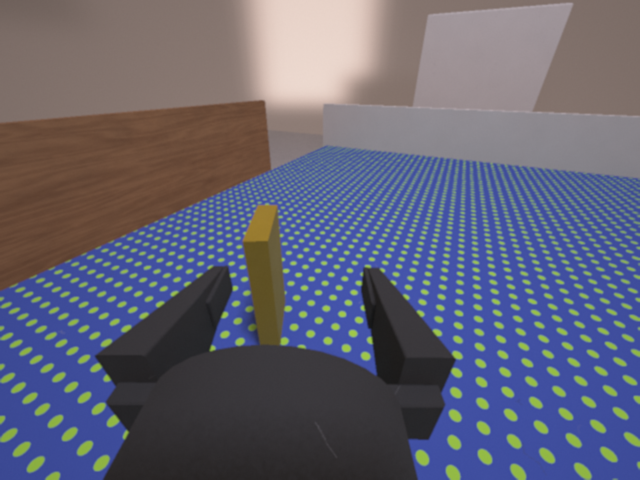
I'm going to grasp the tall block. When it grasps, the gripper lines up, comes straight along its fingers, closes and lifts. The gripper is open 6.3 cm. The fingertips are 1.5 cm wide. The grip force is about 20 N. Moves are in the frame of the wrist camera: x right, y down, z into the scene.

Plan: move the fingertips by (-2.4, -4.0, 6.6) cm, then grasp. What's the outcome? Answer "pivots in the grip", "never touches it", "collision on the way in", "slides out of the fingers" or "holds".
holds

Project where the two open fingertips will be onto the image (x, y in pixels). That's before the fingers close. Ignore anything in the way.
(228, 209) and (314, 210)

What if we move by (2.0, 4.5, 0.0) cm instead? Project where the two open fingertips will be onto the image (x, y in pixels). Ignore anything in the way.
(271, 371) and (402, 372)

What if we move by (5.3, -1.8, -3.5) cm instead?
(349, 240) and (531, 242)

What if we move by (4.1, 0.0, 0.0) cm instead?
(316, 277) and (446, 278)

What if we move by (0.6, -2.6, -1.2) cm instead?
(236, 221) and (381, 222)

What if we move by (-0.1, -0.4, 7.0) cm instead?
(261, 259) and (345, 260)

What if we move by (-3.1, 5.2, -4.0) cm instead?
(97, 451) and (288, 452)

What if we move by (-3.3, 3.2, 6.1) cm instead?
(214, 309) and (302, 310)

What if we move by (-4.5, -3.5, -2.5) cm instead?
(93, 196) and (256, 198)
